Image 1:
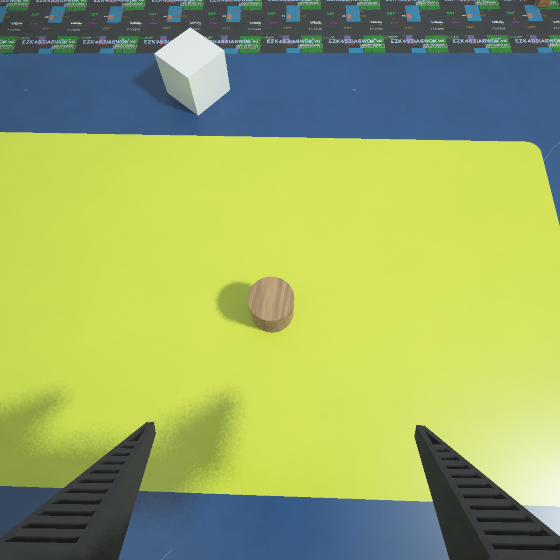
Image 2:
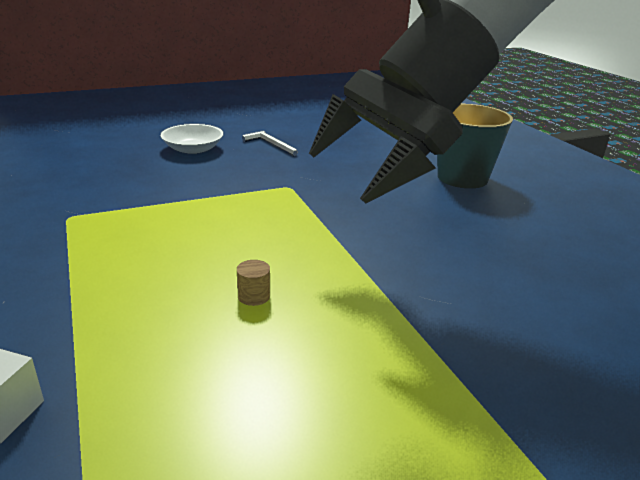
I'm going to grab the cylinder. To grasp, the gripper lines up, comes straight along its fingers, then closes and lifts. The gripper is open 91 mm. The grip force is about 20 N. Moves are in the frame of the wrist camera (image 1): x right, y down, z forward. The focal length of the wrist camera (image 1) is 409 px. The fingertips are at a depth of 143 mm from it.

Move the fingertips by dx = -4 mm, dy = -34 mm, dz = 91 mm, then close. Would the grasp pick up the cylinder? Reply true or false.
true
